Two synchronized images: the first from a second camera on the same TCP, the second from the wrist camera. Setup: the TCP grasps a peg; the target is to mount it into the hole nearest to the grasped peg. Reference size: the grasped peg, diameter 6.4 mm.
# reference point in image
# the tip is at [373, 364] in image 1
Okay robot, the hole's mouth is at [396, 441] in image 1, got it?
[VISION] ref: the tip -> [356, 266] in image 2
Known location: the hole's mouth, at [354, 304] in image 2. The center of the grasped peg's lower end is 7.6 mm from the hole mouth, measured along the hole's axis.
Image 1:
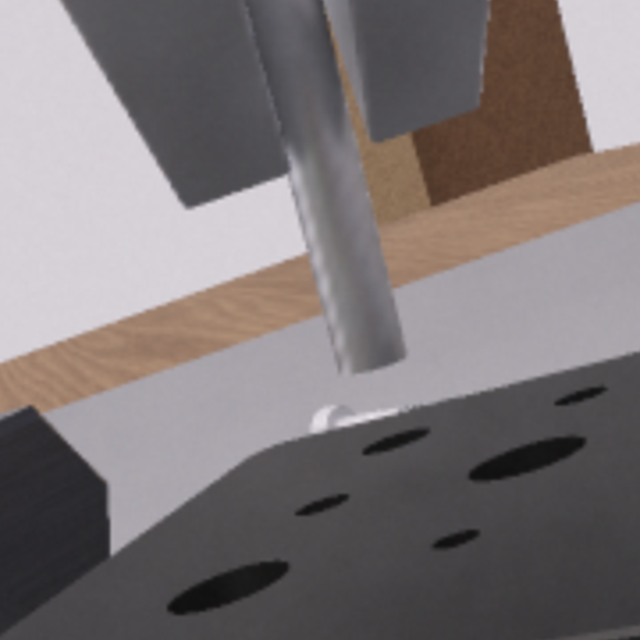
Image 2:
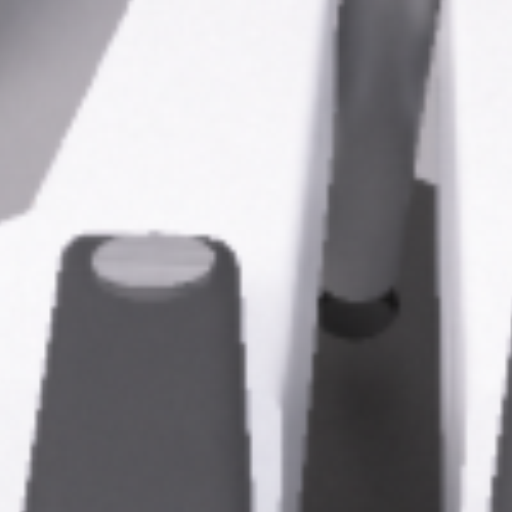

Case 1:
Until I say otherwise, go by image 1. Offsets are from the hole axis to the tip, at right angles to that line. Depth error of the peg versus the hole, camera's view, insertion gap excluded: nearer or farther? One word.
nearer

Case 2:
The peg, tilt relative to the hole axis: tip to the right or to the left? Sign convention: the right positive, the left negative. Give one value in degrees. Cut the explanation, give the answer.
-4

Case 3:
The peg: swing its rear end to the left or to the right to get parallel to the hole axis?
Left

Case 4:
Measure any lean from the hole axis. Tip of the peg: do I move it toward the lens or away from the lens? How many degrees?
Toward the lens, 2°
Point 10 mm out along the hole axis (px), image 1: [362, 335]
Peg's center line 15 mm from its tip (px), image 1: [329, 189]
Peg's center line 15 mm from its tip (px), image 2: [372, 138]
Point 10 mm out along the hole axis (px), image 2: [356, 223]
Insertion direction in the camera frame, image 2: [-0.08, 0.67, 0.74]
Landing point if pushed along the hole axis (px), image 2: [354, 326]
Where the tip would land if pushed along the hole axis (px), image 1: [398, 444]

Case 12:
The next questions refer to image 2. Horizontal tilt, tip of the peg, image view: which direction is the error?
Left

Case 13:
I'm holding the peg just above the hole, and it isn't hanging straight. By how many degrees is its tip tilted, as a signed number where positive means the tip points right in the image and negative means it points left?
-4°
